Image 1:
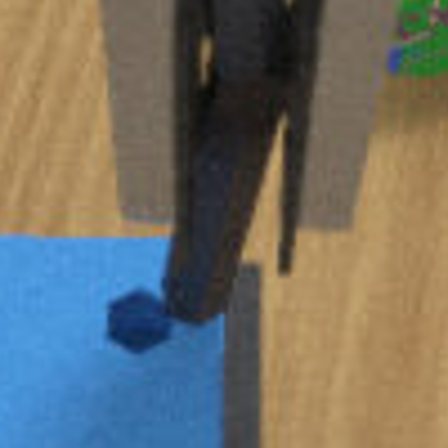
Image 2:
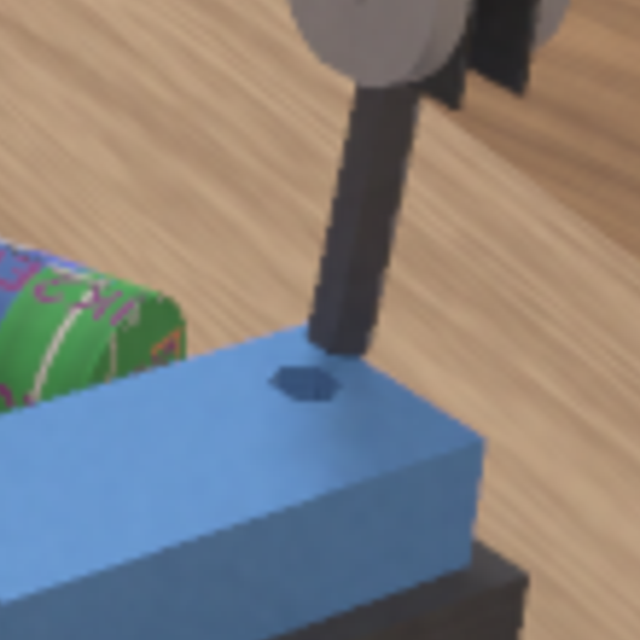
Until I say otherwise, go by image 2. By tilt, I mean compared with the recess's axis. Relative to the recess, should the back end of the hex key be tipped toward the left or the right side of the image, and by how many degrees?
Toward the left side, 4.0 degrees
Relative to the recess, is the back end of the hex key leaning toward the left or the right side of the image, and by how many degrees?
Toward the right side, 4.0 degrees
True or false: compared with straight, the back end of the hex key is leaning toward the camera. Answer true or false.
false
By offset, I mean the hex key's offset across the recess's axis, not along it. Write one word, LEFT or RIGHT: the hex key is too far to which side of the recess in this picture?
RIGHT
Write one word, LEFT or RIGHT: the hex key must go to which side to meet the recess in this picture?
LEFT
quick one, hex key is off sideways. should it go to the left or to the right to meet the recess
to the left
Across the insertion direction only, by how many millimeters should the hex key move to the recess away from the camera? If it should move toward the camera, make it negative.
-5 mm
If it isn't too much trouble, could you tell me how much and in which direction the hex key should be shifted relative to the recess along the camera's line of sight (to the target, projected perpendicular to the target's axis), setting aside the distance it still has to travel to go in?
5 mm toward the camera
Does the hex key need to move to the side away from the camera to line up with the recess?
No
